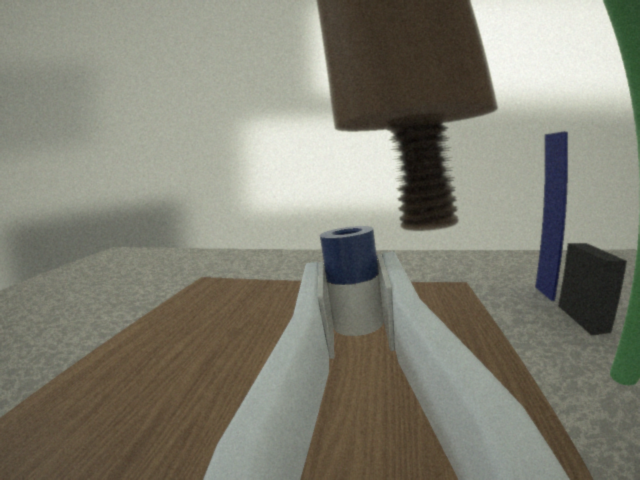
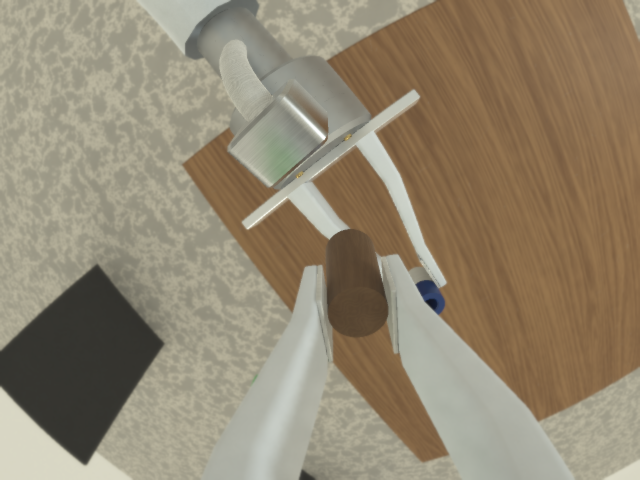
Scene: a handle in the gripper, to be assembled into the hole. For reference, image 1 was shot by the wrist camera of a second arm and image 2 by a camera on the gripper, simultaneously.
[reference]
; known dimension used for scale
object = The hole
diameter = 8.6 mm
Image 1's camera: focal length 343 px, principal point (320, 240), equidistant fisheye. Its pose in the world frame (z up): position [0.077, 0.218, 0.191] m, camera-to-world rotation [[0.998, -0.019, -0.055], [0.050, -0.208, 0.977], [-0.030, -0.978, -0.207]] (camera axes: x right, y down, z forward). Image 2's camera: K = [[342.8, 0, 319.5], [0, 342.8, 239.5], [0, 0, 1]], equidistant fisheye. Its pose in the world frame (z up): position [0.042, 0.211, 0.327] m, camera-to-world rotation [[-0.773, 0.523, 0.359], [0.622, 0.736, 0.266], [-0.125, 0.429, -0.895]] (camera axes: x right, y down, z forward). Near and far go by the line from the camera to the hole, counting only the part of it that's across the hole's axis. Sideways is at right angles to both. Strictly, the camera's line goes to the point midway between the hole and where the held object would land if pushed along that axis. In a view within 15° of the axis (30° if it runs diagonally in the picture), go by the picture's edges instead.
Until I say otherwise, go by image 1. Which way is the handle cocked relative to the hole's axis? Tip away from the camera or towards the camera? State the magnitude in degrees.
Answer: 0 deg

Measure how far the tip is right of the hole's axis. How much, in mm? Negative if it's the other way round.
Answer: 15.5

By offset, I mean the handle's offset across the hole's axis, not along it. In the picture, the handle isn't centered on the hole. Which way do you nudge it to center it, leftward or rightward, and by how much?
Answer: Leftward, 15.5 mm

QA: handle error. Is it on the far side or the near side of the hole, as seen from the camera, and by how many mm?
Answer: Near side, 63.6 mm

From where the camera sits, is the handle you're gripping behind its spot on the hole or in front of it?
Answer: In front
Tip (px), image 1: (429, 224)
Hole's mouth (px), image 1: (346, 231)
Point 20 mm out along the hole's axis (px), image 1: (337, 169)
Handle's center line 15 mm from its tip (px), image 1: (414, 109)
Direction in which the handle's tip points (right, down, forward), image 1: [0.15, 0.97, 0.19]
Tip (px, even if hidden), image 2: (348, 240)
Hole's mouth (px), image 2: (430, 306)
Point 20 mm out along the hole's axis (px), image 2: (440, 326)
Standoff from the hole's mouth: 10.8 mm
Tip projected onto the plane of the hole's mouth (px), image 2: (347, 231)
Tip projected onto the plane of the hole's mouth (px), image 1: (434, 301)
